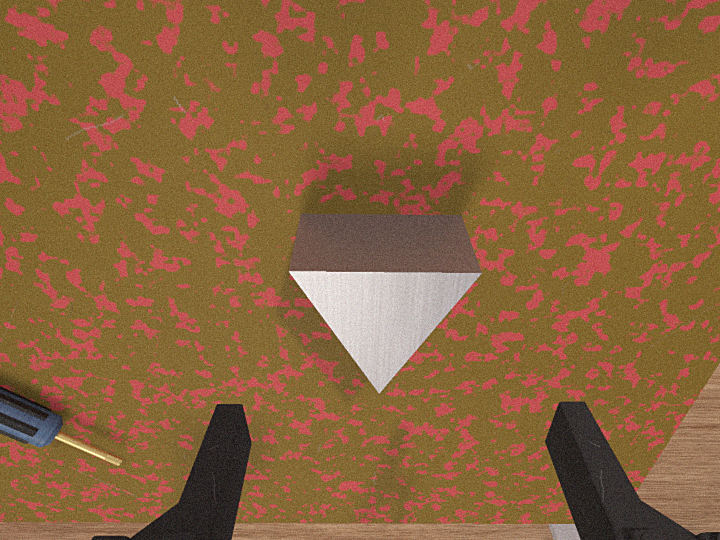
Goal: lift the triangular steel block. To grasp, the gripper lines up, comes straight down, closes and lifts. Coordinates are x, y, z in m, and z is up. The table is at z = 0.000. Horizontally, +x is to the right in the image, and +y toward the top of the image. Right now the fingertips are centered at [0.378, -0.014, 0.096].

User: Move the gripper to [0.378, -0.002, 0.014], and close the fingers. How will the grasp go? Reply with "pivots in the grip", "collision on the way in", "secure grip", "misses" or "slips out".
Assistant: secure grip
